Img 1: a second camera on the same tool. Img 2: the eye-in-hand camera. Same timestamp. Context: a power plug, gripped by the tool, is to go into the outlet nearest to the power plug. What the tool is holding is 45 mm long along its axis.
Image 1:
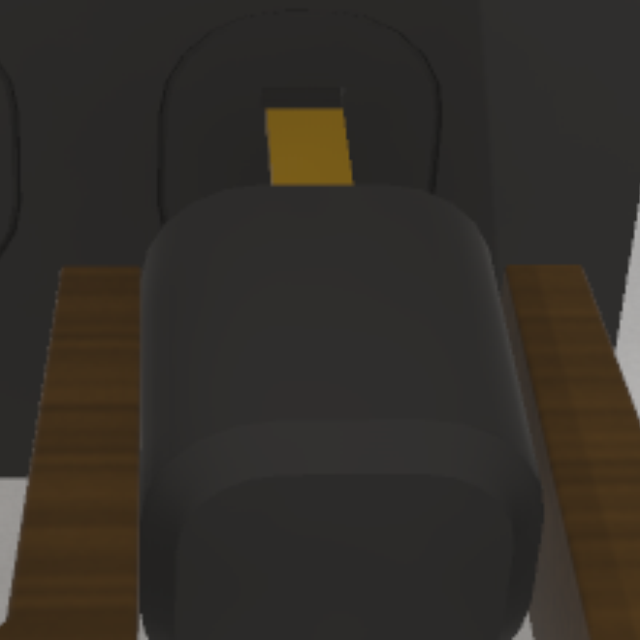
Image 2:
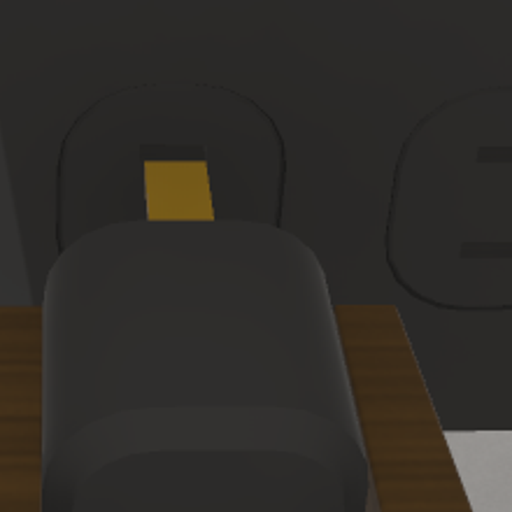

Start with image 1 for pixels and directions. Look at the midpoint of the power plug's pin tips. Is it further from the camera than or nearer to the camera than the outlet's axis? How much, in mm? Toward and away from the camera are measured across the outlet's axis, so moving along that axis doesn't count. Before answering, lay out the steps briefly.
Image 1: tip at [300, 175], outlet at [298, 159]
Image 2: tip at [171, 215], outlet at [170, 202]
Let g be the gap along the axis, d the offset away from image 1's camera, and s the offset to the right in image 1
s ≈ 0.0 mm
In image 1 it looks 1.4 mm out along the axis: 0.59 g + 0.81 d = 1.4
In image 2 it looks 1.3 mm out along the axis: 0.59 g - 0.8 d = 1.3
Solving: g = 2.3 mm, d = 0.1 mm
Answer: 0.1 mm further

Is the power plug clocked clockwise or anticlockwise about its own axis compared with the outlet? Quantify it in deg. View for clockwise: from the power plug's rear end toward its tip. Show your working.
Across its tip, its midline runs from [263, 175] to [337, 176]
Matched to the outlet, that would run from [263, 175] to [337, 176]
So it's rolled about 0°
Answer: 0 degrees
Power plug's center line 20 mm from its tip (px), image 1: [316, 334]
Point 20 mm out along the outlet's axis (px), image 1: [314, 313]
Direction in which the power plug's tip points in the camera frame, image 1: [-0.06, -0.51, 0.86]
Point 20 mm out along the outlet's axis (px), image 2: [183, 327]
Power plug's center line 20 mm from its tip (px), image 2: [184, 341]
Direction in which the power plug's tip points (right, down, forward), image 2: [-0.06, -0.51, 0.86]
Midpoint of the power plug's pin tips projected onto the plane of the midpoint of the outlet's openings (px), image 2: [170, 202]
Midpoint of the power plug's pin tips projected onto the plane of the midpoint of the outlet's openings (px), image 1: [298, 159]

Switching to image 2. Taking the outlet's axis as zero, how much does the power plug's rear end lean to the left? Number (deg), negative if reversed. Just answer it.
0

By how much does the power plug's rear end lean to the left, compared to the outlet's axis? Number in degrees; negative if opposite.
0
